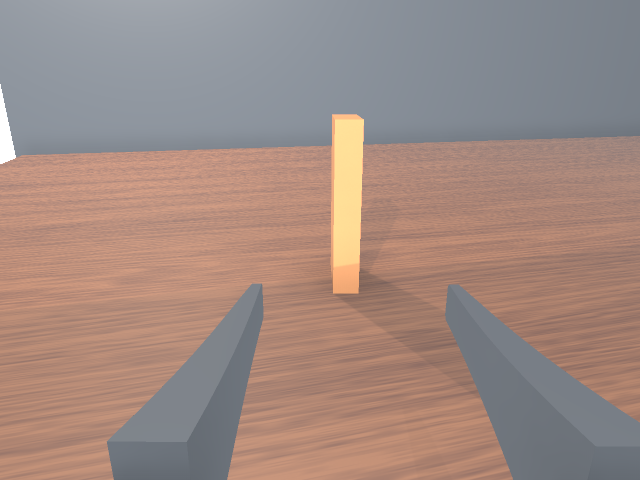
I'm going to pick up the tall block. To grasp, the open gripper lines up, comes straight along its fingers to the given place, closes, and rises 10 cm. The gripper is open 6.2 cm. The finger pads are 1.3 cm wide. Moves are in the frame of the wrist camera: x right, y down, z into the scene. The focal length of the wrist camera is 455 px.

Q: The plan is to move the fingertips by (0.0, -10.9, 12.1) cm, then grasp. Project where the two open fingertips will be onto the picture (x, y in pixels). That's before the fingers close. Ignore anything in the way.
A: (288, 93) and (390, 94)

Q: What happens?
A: The fingers miss it, and close on air.

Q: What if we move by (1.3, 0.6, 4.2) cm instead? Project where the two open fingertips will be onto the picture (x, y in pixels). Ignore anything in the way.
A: (305, 301) and (449, 302)

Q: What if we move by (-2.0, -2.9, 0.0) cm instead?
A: (203, 213) and (387, 214)
